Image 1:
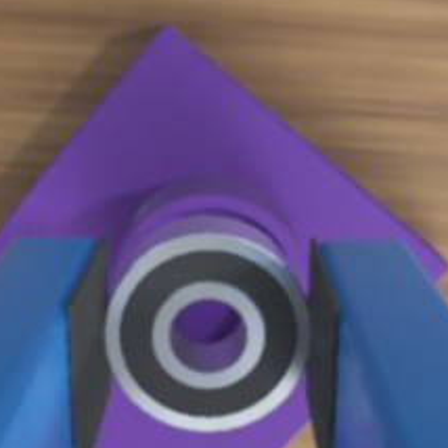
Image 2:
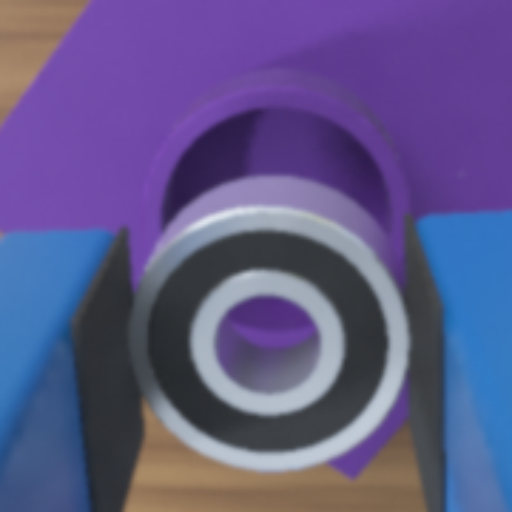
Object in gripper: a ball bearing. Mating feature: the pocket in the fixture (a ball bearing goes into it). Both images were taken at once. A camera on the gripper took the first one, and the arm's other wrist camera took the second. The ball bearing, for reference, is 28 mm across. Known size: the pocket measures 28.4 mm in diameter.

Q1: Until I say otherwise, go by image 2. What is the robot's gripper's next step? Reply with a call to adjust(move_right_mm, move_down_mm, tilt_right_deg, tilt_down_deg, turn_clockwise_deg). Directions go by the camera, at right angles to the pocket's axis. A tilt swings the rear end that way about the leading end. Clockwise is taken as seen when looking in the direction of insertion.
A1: adjust(-0.2, -3.5, 2, -2, 0)
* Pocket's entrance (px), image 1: (209, 289)
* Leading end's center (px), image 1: (206, 309)
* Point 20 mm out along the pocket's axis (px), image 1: (207, 329)
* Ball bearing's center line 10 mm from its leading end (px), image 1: (208, 330)
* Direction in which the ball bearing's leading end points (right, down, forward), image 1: [-0.04, -0.13, 0.99]
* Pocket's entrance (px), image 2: (276, 221)
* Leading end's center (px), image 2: (275, 302)
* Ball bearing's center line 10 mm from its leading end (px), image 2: (269, 336)
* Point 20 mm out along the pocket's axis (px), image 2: (273, 267)
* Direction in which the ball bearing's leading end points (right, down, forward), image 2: [0.05, -0.19, 0.98]
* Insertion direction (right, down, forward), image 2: [0.01, -0.16, 0.99]
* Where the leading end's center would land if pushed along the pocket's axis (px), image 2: (278, 249)
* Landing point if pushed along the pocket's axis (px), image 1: (209, 269)
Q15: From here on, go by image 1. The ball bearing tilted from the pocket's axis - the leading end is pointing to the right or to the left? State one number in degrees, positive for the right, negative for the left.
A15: -2
